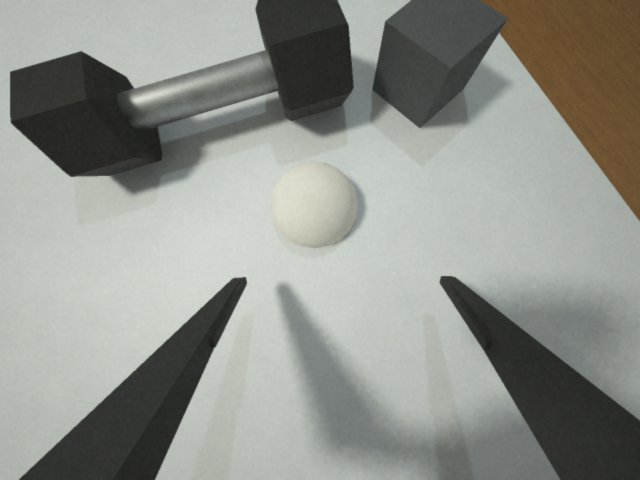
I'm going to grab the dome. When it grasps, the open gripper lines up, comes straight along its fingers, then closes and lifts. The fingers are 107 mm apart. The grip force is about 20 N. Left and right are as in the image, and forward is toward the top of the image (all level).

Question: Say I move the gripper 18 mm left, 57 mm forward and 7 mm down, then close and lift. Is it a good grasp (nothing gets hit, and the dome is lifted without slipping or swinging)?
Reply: No
